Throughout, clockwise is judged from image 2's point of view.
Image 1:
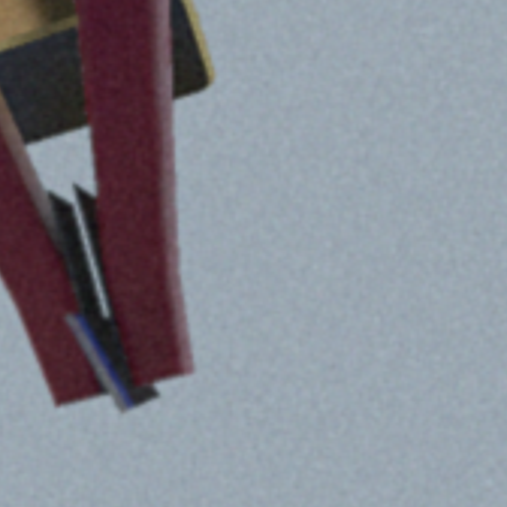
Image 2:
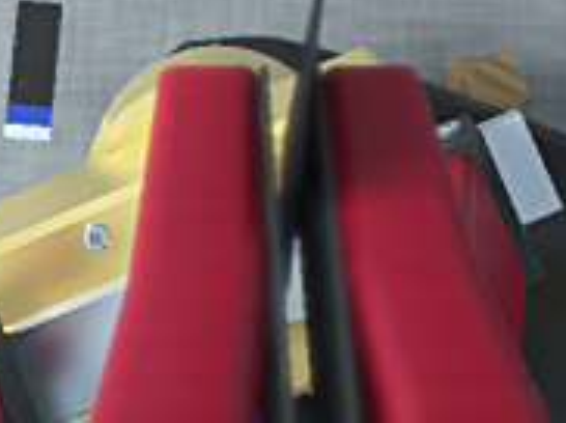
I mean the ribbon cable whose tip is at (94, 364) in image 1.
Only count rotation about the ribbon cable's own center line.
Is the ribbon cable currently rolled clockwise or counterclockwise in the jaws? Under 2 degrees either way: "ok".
clockwise
